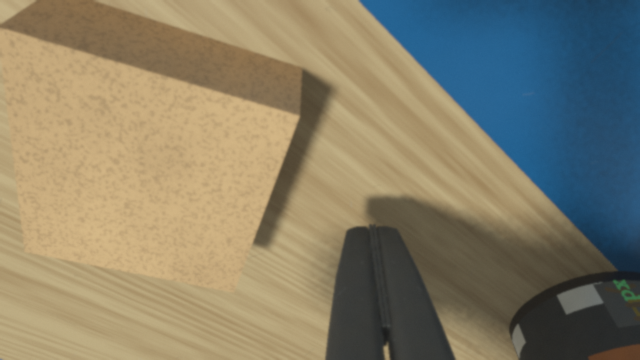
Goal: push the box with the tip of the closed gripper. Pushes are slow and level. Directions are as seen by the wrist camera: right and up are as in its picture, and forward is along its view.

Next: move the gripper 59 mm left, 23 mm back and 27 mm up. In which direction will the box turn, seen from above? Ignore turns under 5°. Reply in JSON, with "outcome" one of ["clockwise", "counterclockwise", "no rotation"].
{"outcome": "counterclockwise"}

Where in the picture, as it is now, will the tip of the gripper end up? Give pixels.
[169, 149]

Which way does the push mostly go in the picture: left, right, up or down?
left

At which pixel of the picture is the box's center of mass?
[158, 163]

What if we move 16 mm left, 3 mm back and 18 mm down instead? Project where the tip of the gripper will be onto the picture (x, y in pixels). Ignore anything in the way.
[324, 291]

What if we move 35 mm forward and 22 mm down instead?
[360, 278]

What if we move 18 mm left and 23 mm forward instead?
[316, 227]
